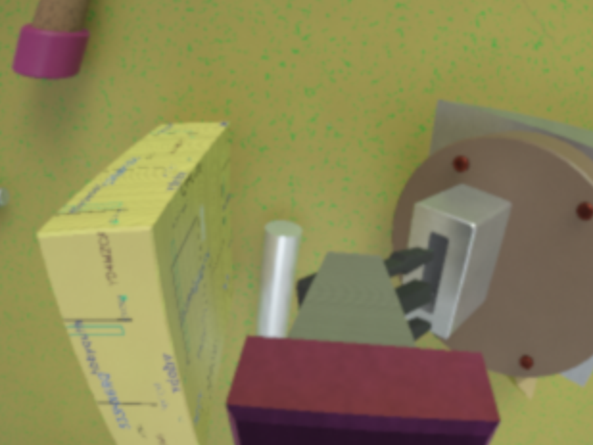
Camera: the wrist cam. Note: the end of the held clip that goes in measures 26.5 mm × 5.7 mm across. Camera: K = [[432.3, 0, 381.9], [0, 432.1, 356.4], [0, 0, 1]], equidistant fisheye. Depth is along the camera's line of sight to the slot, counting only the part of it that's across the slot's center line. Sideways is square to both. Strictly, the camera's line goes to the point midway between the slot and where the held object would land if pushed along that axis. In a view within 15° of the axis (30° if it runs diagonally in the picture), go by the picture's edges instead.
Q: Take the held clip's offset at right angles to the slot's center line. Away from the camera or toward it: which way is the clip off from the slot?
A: toward
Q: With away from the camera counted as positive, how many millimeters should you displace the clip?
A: 3.0 mm
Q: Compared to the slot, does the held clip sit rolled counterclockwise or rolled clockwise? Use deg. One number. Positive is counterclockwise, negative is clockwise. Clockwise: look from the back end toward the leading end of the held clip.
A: 12
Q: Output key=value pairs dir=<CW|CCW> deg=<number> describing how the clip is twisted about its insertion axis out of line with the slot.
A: dir=CCW deg=12
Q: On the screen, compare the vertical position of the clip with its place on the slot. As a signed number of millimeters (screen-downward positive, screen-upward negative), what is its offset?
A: +2.0 mm
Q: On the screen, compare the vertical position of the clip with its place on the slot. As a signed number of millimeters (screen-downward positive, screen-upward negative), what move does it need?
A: -2.0 mm
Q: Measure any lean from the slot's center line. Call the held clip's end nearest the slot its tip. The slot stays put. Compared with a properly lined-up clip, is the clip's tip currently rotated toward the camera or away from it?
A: The tip is rotated 4° toward the camera.
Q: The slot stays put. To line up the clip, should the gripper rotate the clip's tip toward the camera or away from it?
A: Rotate the tip 4° away from the camera.
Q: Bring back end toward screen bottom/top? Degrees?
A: Toward screen bottom, 7°
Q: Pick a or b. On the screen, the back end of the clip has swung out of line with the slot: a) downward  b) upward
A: b
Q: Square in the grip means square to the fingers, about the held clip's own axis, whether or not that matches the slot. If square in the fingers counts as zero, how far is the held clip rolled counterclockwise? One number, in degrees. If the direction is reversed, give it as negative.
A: 12
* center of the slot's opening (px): (431, 274)
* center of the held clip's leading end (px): (424, 289)
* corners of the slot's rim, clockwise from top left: (430, 230), (450, 238), (433, 315), (415, 306)
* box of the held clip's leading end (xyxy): [415, 246, 433, 330]
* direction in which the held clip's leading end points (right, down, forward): [0.69, -0.42, 0.60]
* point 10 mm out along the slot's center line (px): (414, 287)
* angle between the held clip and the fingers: 45 degrees
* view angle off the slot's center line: 38 degrees
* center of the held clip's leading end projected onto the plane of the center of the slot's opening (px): (442, 275)
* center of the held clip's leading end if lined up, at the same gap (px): (413, 288)
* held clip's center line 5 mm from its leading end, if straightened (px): (414, 296)
